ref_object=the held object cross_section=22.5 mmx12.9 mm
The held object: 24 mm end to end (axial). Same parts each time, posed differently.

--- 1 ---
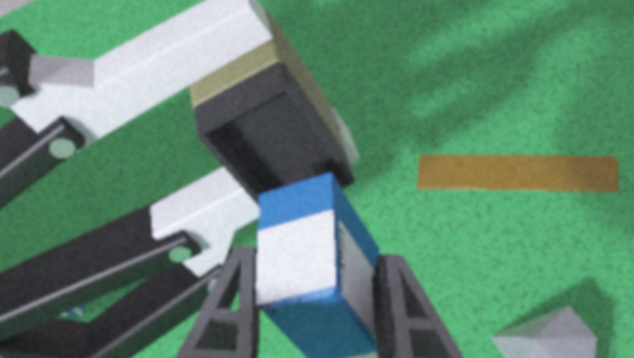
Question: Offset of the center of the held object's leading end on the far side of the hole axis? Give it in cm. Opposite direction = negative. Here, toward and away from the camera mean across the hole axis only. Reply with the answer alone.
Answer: +1.05
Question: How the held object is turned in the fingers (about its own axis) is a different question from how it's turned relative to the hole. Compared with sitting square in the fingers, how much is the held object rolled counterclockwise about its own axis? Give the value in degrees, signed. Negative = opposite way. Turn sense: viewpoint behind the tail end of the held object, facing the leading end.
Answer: +30.4
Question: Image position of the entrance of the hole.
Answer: (279, 158)
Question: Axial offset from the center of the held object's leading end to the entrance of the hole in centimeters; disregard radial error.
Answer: 0.64 cm

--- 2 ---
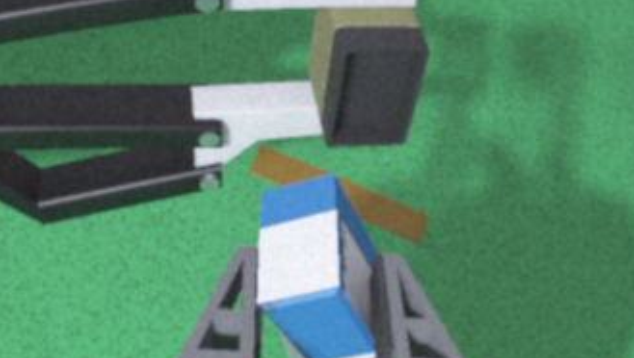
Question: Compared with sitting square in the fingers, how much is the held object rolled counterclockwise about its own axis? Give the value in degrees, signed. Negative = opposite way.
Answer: +27.7
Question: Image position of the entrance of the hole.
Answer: (375, 100)
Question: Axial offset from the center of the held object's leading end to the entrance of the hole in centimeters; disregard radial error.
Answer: 2.76 cm

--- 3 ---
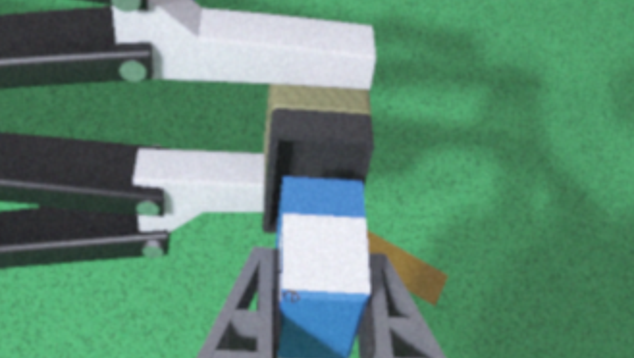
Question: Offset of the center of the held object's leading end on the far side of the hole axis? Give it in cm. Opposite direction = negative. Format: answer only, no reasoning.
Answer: 0.00
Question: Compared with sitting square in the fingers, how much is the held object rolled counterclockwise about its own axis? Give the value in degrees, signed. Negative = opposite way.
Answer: 0.0
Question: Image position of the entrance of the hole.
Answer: (314, 190)
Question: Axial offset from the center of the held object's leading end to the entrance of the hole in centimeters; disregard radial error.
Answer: 0.64 cm

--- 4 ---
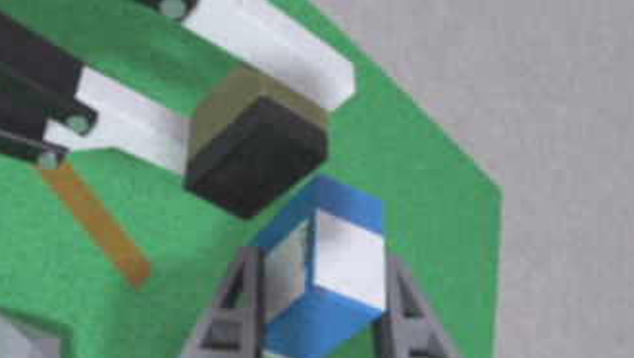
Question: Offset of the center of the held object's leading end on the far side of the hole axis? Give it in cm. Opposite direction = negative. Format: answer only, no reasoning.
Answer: -1.12
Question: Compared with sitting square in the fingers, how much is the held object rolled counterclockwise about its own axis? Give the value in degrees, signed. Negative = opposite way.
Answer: -26.6
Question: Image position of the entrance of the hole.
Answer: (254, 173)
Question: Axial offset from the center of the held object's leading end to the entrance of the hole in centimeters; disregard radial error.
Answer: 2.02 cm

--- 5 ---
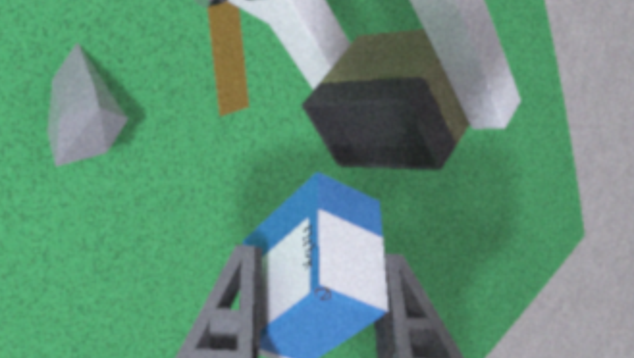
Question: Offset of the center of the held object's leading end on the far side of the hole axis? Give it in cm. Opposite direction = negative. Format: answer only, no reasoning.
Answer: -0.44
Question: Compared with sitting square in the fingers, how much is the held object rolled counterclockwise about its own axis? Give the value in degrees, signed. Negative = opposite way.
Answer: -29.9
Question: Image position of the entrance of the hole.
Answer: (370, 135)
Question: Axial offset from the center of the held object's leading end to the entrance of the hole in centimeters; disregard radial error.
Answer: 2.52 cm

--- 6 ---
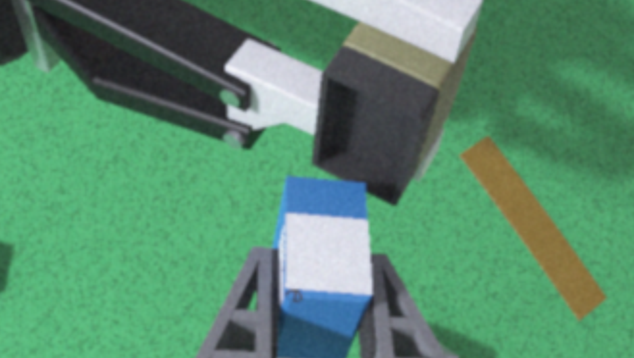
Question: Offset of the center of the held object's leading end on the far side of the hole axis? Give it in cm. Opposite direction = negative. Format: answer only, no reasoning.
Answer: +1.26
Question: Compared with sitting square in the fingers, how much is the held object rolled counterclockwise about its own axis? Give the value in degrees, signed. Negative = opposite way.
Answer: -2.6
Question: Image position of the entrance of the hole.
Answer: (362, 143)
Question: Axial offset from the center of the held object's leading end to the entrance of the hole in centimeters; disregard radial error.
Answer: 1.00 cm

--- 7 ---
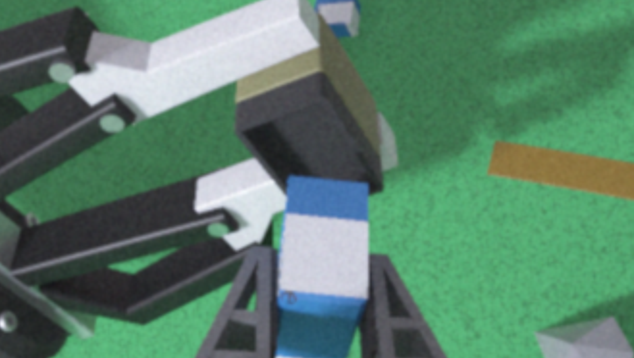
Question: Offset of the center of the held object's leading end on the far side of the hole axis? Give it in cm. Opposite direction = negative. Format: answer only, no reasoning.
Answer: +0.37
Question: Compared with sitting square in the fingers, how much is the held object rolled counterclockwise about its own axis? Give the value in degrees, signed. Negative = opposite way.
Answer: 0.0
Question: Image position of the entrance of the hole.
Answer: (312, 161)
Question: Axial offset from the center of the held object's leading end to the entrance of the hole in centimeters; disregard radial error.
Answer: 0.99 cm

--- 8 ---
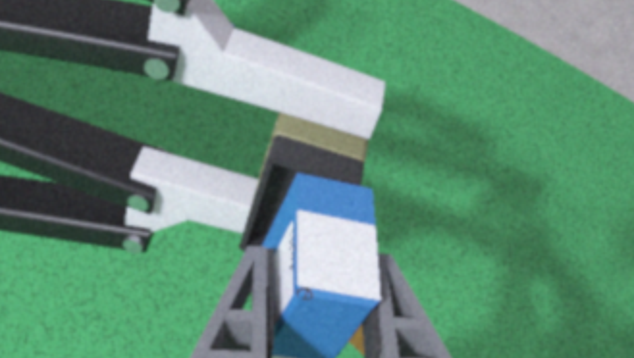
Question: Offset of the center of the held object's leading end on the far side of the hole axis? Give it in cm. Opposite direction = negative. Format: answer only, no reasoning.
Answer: -0.93
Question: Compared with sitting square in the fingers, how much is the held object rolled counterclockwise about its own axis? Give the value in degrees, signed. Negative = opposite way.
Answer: -12.6
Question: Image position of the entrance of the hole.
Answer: (296, 219)
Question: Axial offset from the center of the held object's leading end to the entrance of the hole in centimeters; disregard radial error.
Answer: 0.73 cm
